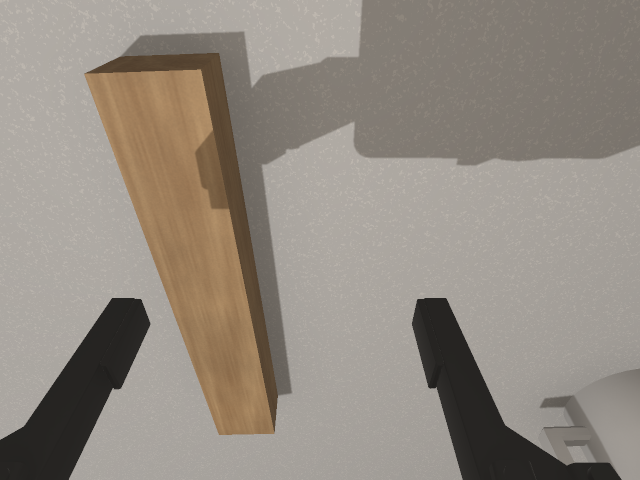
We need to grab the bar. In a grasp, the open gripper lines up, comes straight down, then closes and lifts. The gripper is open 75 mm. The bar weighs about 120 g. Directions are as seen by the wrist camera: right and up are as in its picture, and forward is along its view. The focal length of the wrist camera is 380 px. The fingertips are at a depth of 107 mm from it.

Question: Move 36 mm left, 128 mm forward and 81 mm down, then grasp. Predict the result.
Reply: It's held firmly, and lifts cleanly.

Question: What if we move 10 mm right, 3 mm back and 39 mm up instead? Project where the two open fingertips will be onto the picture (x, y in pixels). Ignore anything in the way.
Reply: (177, 171) and (452, 172)

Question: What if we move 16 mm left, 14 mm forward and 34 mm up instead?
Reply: (115, 196) and (352, 196)

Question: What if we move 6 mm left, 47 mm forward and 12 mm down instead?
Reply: (184, 319) and (370, 319)

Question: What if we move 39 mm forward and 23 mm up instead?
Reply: (193, 232) and (388, 232)

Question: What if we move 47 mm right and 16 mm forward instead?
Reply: (314, 301) and (546, 301)

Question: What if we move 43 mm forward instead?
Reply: (196, 290) and (387, 290)

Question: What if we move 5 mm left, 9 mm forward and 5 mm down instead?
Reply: (144, 321) and (389, 321)

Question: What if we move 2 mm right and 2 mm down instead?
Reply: (153, 317) and (421, 317)
